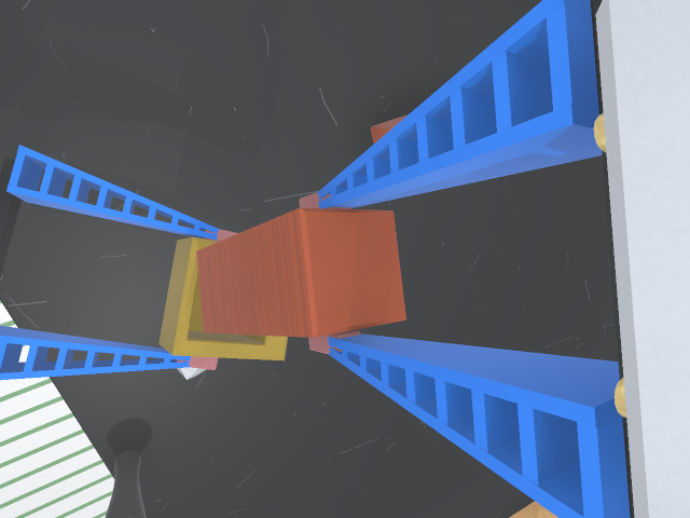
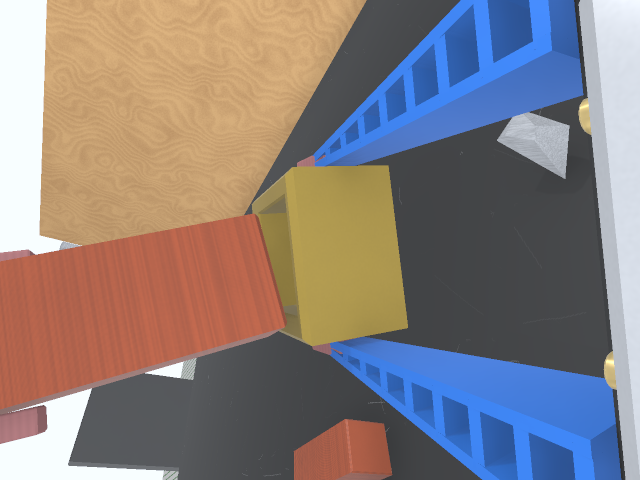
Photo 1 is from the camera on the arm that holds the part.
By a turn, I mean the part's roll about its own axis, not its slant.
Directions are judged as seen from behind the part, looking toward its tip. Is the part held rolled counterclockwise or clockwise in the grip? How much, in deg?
0°
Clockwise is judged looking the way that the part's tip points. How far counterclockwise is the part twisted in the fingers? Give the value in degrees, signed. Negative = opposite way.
0
